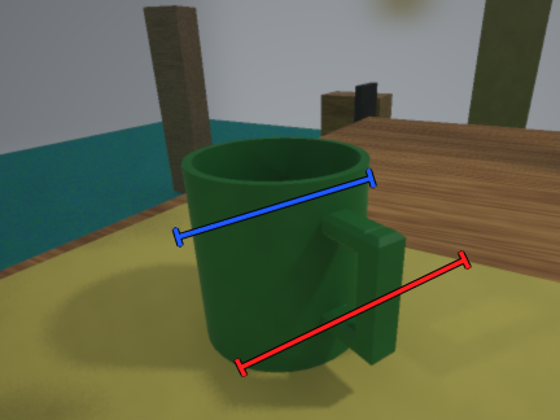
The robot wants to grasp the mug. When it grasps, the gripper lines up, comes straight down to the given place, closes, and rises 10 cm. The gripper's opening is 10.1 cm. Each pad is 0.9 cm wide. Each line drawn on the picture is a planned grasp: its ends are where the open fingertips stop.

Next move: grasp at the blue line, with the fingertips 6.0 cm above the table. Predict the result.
It's held firmly, and lifts cleanly.
